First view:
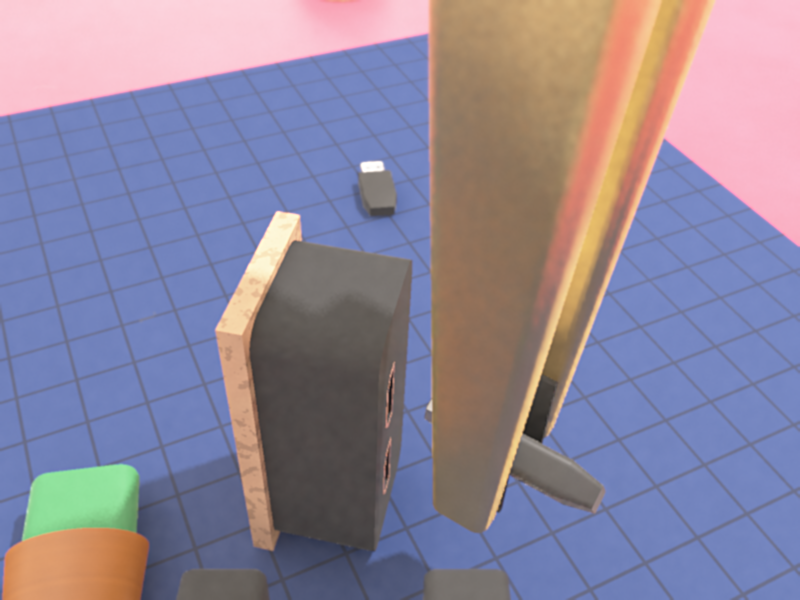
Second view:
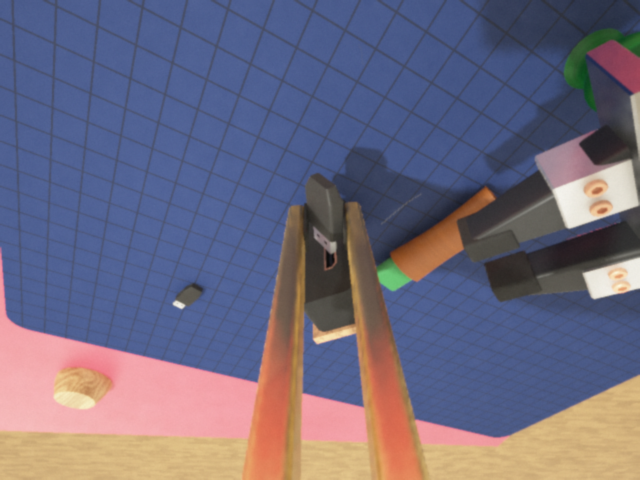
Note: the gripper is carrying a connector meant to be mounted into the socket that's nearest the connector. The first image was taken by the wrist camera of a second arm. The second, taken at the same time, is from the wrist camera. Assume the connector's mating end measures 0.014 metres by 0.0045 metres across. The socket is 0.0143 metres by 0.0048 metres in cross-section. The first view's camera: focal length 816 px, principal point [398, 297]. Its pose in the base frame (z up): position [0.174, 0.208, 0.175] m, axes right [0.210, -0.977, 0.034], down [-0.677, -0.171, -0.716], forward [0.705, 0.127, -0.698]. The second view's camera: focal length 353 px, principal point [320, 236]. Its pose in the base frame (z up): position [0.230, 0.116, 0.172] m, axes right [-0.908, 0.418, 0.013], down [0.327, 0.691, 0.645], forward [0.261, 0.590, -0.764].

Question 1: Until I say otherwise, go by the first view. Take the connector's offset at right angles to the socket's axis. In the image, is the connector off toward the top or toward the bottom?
Bottom
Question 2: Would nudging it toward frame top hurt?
No
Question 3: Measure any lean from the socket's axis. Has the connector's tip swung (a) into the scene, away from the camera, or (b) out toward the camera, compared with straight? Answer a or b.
a
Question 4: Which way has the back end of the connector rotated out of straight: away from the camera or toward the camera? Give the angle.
Toward the camera, 14°
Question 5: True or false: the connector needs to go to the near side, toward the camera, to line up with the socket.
False
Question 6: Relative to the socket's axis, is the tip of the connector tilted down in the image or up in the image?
Up
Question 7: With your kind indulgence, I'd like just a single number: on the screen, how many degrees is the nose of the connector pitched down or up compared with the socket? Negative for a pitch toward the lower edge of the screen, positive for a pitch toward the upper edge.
+16°
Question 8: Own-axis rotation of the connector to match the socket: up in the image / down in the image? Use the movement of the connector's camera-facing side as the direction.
Up
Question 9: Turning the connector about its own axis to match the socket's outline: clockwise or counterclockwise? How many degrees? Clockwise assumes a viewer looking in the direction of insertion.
Clockwise, 32°
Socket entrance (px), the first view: [389, 399]
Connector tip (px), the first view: [434, 412]
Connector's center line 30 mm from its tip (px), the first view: [576, 488]
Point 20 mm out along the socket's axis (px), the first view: [489, 418]
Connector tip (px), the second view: [326, 244]
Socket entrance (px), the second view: [330, 256]
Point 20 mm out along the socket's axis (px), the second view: [312, 227]
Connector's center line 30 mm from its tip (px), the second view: [323, 189]
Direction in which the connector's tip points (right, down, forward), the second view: [0.06, 0.76, 0.65]
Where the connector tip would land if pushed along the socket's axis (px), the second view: [334, 257]
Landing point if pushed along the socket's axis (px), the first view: [387, 403]
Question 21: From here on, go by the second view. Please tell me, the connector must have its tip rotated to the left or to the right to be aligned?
To the right.
